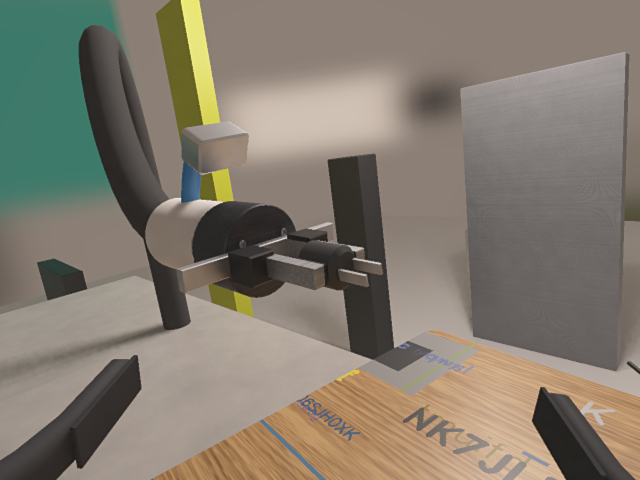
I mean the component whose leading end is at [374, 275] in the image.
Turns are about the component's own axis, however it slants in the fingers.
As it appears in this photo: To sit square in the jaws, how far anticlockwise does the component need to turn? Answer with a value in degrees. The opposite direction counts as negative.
-11
